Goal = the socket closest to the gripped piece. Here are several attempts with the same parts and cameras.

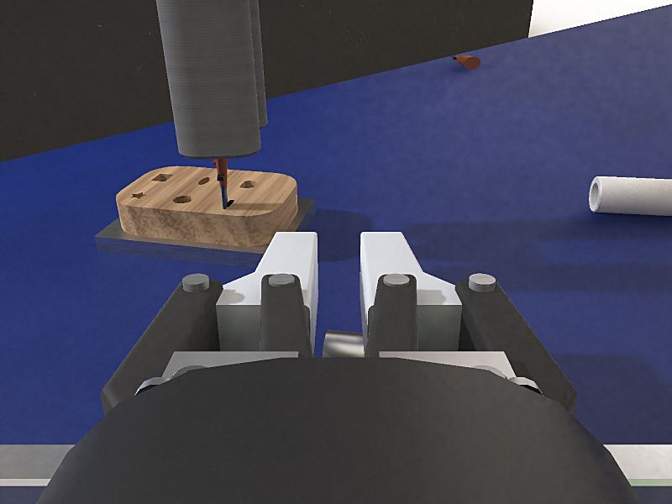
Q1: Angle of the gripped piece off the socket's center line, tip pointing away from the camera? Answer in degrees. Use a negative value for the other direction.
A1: 3

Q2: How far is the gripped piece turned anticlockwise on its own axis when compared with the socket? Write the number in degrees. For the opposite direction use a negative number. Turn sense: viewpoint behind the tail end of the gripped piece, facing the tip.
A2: 15

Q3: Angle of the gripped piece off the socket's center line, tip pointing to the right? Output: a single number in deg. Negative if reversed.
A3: -1

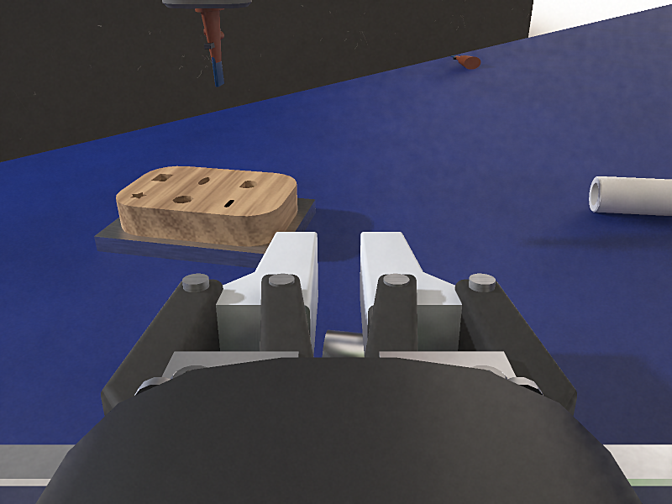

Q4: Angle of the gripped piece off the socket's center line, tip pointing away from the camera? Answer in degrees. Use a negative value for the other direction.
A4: 0

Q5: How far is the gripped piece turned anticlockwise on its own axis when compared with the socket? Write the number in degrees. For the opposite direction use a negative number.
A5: 2

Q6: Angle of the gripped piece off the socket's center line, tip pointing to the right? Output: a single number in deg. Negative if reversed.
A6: 2

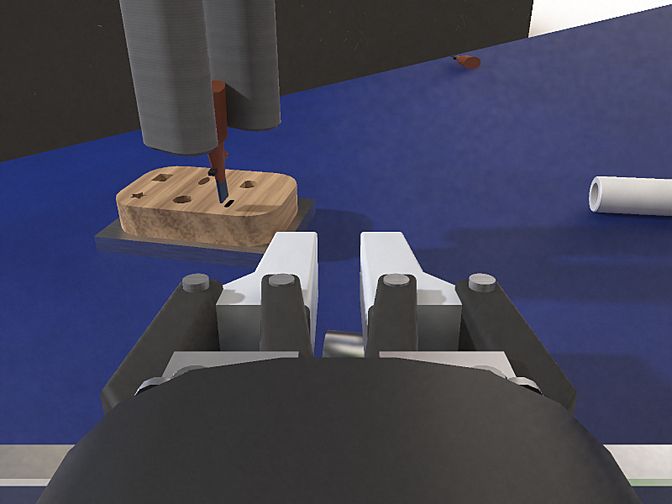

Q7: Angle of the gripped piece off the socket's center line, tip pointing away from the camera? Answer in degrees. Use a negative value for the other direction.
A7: 6

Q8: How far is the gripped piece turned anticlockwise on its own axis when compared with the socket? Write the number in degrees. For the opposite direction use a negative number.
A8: -3

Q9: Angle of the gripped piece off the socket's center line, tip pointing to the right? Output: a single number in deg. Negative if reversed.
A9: 3
